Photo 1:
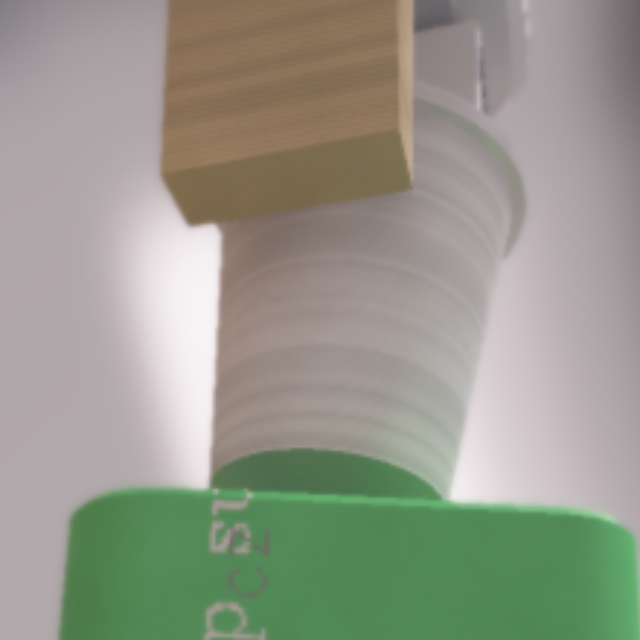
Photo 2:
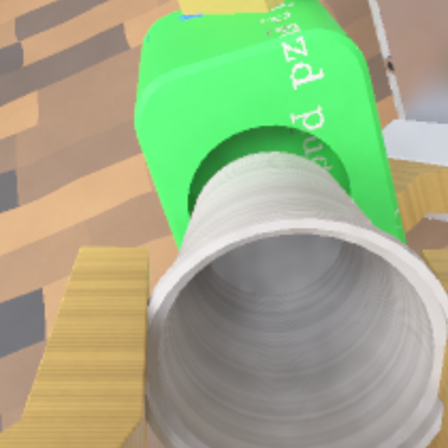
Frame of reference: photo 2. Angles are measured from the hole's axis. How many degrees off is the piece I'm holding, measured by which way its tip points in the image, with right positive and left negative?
2°

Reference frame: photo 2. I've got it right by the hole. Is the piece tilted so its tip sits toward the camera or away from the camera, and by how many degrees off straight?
Tip away from the camera, 6°

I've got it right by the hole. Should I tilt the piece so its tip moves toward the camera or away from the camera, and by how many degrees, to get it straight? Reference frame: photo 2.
Tip toward the camera, 6°

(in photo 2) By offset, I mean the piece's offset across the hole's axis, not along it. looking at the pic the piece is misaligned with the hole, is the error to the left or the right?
to the left

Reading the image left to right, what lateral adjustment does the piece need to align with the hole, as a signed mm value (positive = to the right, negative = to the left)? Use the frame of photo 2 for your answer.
+0.7 mm

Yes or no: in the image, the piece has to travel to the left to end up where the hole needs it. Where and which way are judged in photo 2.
No
